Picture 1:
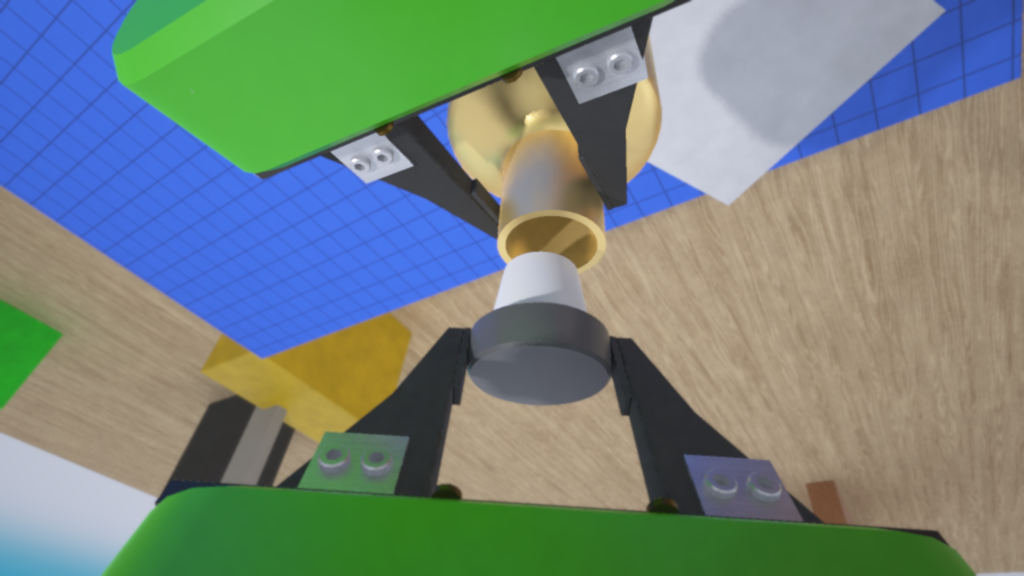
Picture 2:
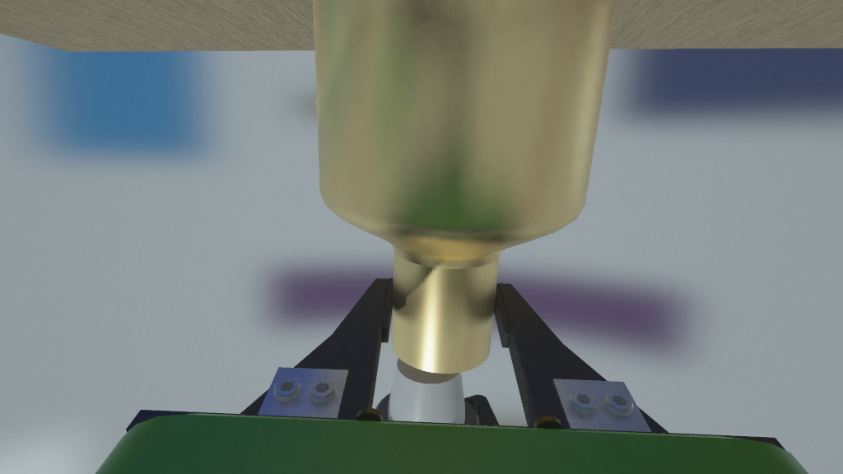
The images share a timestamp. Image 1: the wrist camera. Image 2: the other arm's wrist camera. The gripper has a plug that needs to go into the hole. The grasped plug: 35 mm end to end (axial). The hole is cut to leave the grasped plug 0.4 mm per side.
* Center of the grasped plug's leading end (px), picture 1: (540, 274)
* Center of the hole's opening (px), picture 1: (551, 246)
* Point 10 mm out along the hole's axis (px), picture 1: (550, 272)
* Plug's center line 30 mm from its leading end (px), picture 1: (539, 362)
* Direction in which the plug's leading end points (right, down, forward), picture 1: [0.06, -0.83, 0.56]
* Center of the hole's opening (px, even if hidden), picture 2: (440, 344)
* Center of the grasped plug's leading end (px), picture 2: (428, 364)
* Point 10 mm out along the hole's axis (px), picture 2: (439, 368)
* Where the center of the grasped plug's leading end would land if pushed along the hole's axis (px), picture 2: (429, 342)
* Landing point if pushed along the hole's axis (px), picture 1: (541, 251)

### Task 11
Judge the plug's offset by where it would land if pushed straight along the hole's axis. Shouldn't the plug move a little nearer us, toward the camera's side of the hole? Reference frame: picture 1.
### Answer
Yes

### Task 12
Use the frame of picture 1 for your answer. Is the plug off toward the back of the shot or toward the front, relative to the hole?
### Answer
Toward the back

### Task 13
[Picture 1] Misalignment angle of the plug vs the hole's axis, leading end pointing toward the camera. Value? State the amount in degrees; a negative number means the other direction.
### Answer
0

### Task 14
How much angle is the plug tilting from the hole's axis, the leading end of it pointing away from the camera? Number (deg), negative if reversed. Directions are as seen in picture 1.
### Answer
0

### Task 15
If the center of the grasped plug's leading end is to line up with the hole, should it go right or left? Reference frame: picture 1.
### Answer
Right

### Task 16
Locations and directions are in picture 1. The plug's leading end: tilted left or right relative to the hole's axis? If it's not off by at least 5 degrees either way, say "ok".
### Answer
ok
